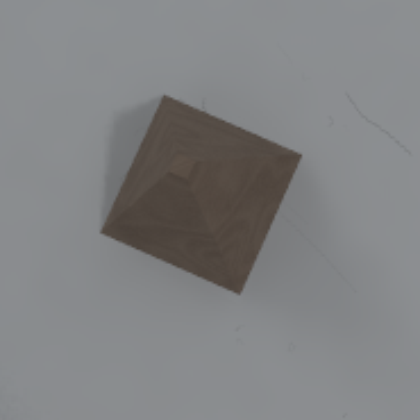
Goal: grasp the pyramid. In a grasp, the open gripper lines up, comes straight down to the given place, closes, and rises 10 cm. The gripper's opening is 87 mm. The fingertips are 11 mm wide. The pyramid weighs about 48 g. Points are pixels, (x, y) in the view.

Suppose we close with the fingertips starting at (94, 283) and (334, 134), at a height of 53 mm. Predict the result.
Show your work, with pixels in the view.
Way in: clear.
The fingers overlap it by 13 mm from their tips.
They meet a corner or a slope.
That's too steep for friction to hold.
Answer: It slips out as the fingers close.
